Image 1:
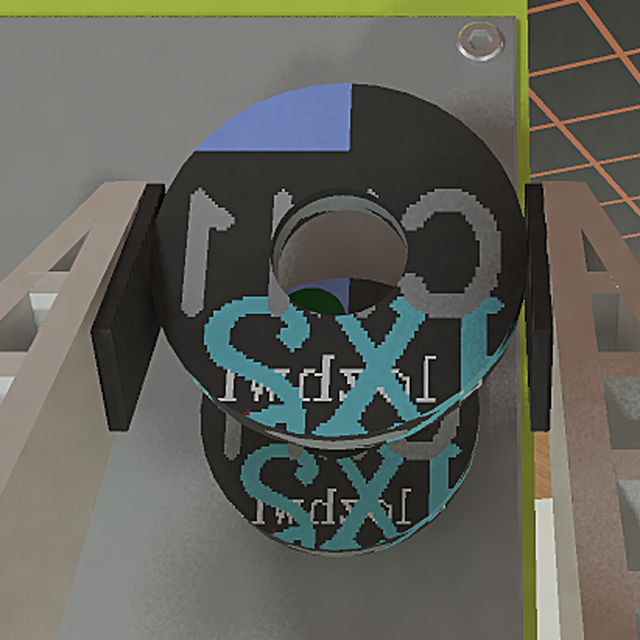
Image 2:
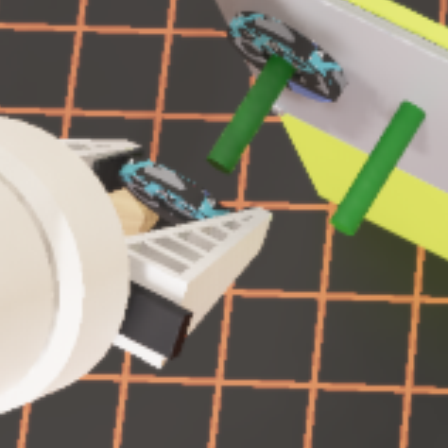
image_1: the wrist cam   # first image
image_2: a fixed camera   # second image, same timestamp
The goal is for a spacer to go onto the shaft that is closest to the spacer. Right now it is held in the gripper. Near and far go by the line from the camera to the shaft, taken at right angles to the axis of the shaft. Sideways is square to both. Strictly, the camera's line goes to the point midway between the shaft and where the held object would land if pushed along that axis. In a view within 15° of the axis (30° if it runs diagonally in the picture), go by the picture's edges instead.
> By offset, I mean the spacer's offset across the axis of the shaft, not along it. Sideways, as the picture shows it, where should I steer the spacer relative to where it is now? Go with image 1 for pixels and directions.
Further left

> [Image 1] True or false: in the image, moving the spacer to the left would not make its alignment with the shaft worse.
True

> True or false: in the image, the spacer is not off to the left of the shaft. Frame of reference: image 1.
True
